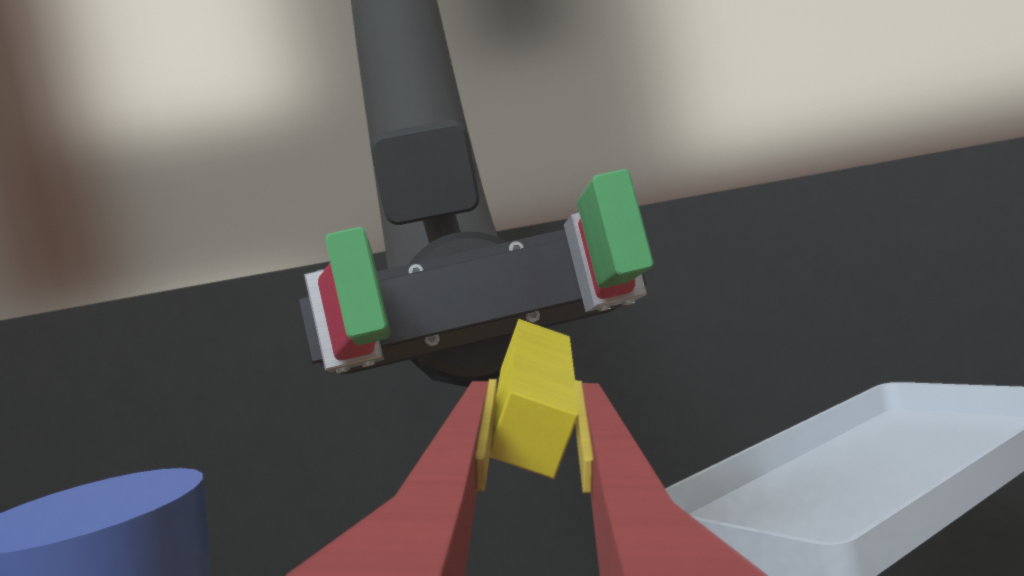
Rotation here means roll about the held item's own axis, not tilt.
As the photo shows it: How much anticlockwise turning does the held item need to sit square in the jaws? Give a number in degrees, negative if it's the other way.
18.6
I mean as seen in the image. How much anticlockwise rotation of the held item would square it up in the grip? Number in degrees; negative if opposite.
18.6
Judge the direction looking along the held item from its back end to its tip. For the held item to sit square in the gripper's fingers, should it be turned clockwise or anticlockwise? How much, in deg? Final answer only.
18.6° anticlockwise
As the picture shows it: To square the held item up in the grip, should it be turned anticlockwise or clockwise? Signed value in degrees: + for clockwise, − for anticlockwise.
-18.6
